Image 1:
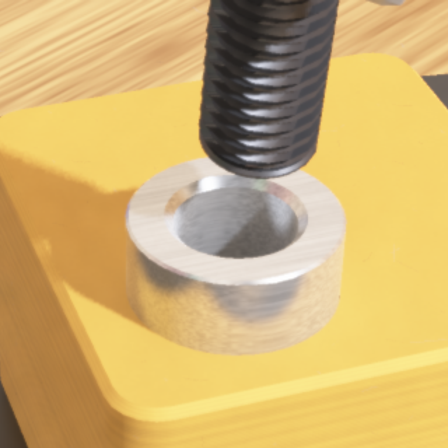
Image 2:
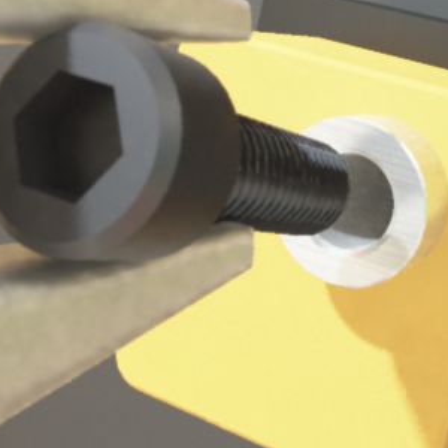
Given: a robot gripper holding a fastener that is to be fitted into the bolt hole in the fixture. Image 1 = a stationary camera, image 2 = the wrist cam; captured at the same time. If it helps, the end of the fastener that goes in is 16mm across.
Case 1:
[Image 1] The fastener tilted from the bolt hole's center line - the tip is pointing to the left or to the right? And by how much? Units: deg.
left, 3°

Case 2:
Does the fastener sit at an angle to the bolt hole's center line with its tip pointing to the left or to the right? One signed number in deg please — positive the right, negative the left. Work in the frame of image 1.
-3

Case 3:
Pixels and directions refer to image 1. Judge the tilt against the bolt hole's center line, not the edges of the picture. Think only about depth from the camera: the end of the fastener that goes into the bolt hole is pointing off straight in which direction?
Away from the camera

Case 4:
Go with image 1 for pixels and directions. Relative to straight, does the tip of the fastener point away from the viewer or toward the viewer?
away

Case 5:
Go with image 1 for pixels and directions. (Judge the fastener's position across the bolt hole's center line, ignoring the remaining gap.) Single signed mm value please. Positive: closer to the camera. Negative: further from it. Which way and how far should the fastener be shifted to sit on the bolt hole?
-3.2

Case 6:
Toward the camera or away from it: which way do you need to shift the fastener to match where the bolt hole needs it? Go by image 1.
Away
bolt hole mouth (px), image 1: (236, 215)
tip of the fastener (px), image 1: (257, 139)
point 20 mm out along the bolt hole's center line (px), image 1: (241, 87)
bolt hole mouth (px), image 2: (346, 202)
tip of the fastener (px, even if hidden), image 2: (308, 187)
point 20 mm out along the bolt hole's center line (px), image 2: (293, 216)
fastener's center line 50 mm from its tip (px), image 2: (143, 152)
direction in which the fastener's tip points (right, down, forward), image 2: [0.34, 0.20, 0.92]
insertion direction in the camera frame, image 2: [0.41, 0.02, 0.91]
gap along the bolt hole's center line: 14.4 mm
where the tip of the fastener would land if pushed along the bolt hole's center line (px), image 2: (345, 179)
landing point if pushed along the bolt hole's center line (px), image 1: (253, 230)
